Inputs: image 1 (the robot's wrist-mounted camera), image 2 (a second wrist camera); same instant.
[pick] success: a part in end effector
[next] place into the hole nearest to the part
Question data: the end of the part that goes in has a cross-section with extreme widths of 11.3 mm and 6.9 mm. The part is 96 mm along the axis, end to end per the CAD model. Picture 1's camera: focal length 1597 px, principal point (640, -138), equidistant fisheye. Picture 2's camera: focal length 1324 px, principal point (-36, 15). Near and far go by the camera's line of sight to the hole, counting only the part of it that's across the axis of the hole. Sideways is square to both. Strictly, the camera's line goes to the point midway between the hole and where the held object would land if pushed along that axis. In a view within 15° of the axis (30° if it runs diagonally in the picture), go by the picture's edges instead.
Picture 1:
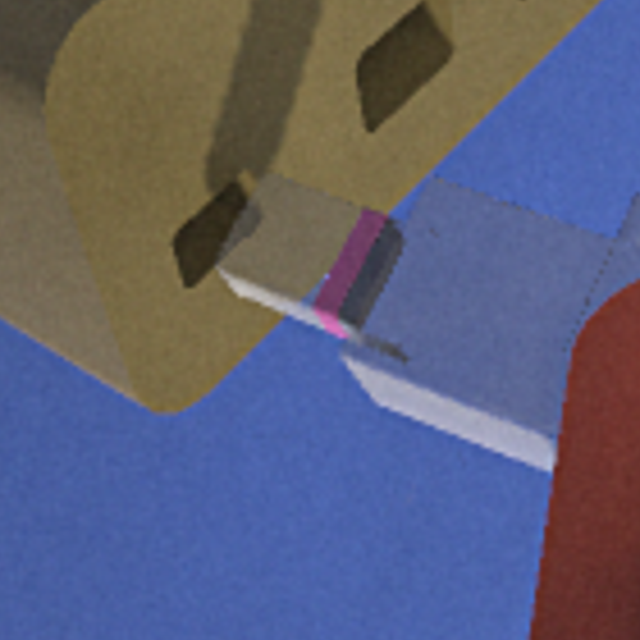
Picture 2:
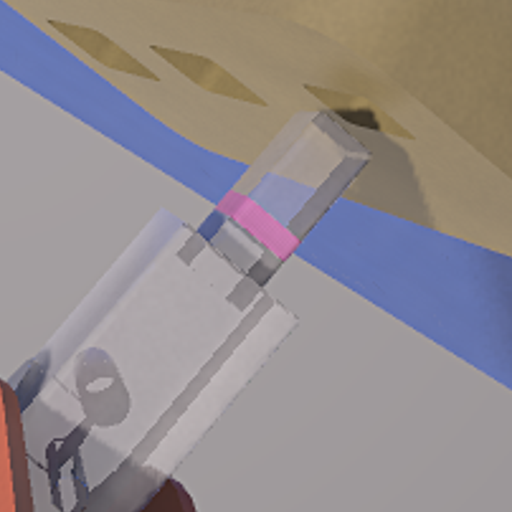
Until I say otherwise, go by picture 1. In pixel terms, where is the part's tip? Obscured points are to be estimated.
(249, 230)

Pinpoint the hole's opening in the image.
(218, 228)

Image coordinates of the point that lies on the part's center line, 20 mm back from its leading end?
(430, 302)

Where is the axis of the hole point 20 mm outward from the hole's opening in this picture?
(380, 307)

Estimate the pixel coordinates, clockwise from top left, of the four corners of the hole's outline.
(169, 237), (251, 163), (265, 220), (186, 293)

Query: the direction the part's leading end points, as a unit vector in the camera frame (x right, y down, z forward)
[-0.92, -0.24, 0.31]

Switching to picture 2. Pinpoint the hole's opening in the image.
(357, 111)

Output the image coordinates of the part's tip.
(334, 132)

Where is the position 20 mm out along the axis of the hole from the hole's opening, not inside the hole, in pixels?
(251, 276)

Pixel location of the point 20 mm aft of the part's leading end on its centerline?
(208, 281)

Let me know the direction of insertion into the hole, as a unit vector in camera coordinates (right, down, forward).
[0.57, -0.82, 0.13]

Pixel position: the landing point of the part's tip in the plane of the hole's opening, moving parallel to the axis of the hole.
(349, 109)

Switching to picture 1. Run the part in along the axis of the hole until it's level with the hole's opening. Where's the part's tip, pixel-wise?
(228, 220)

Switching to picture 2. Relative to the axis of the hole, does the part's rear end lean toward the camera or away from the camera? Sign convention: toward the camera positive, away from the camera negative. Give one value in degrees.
-3.5

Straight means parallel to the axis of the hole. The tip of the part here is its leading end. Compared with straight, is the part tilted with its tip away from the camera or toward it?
It's tilted with its tip toward the camera.

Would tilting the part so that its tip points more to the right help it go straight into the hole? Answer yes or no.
no

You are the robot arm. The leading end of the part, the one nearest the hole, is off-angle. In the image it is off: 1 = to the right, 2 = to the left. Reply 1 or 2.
1

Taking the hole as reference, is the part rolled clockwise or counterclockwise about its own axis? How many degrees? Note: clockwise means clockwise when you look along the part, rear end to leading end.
20.6° counterclockwise

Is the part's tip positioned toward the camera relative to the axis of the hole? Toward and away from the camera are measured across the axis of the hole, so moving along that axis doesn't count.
No

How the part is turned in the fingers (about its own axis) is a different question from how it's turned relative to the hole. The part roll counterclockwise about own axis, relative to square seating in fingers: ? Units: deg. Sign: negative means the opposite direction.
21.3

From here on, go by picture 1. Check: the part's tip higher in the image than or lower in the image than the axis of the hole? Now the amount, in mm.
1.2 mm higher
